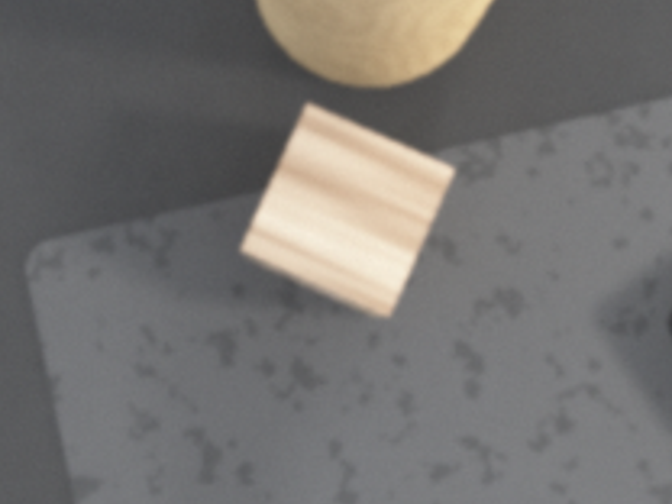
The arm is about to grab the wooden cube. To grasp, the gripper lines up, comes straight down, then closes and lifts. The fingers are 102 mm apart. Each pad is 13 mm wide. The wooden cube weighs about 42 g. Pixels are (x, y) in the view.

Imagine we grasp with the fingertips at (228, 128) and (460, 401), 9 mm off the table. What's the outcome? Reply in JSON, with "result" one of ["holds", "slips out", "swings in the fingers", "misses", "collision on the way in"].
{"result": "holds"}
